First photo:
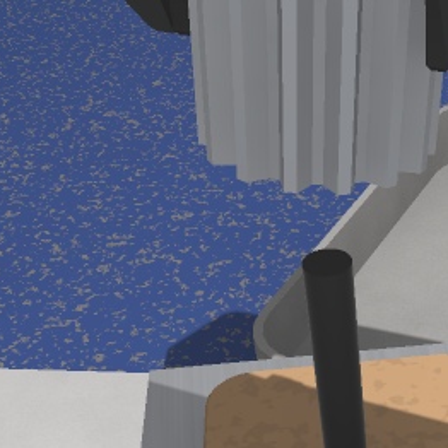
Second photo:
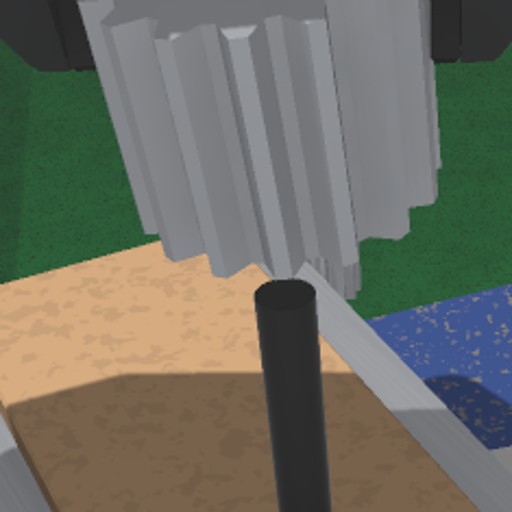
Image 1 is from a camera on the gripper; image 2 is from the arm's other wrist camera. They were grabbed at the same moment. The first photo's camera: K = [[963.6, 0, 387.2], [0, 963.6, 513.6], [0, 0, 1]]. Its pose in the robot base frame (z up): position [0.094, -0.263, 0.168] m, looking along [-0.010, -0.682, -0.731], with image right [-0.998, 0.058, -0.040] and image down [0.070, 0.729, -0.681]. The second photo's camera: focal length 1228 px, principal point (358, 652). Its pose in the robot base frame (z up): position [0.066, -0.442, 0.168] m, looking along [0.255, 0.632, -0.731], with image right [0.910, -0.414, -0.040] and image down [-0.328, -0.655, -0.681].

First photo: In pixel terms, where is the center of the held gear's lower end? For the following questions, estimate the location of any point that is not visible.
(318, 141)
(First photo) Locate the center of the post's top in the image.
(326, 262)
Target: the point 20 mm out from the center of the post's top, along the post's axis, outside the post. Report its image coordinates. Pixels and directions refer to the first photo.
(307, 68)
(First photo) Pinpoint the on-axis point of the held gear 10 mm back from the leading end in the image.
(319, 34)
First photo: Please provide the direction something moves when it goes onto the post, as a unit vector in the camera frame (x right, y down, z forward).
[0.04, 0.68, 0.73]
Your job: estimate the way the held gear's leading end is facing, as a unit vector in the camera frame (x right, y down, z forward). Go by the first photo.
[-0.06, 0.72, 0.69]
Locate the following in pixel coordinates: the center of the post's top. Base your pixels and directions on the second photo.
(284, 294)
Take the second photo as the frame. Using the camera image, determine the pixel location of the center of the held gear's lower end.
(289, 188)
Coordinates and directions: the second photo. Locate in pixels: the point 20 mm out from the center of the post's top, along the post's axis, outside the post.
(261, 53)
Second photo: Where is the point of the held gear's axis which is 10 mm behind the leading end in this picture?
(267, 60)
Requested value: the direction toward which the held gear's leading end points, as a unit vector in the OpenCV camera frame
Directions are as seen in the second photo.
[0.12, 0.61, 0.79]
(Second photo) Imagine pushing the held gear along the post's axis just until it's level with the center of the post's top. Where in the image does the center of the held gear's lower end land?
(300, 316)
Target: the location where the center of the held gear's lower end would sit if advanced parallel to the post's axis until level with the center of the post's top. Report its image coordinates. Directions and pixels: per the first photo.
(327, 242)
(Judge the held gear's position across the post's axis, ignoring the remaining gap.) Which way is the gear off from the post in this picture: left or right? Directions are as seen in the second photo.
right
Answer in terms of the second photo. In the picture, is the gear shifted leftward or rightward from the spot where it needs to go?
It's shifted rightward.
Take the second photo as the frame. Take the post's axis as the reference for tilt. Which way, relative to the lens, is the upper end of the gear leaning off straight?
Toward the lens
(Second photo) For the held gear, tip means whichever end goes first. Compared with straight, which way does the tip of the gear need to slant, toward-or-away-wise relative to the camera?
Toward the camera
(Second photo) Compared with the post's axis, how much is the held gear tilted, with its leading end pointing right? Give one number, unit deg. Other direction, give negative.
5
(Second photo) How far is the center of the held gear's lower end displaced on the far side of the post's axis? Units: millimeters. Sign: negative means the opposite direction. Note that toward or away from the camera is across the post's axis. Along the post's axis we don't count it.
-3.8
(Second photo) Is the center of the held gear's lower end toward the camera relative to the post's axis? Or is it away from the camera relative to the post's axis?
Toward
